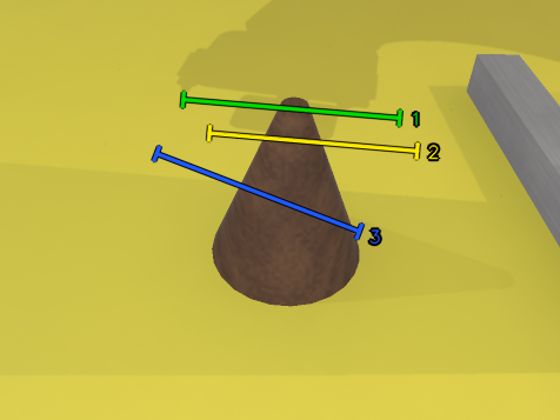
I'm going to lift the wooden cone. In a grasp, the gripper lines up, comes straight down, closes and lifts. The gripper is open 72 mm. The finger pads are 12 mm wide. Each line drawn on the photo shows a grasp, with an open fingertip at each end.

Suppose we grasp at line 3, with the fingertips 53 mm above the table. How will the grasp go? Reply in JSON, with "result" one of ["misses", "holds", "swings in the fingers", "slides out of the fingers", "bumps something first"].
{"result": "misses"}
